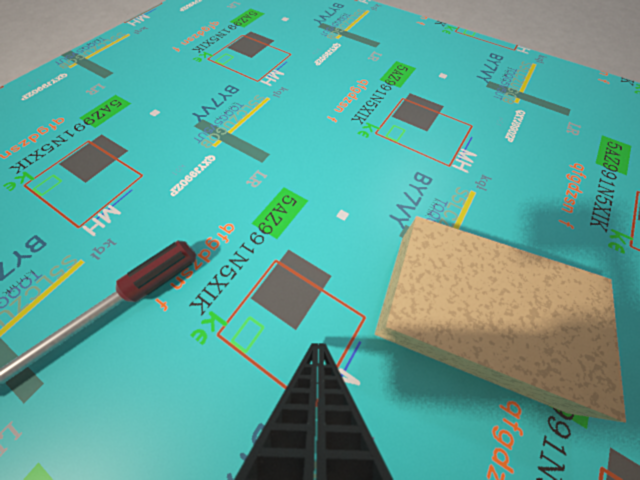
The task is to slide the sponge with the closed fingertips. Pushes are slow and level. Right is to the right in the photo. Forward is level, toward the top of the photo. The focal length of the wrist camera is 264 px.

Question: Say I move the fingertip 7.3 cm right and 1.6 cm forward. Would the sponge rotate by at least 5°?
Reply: No
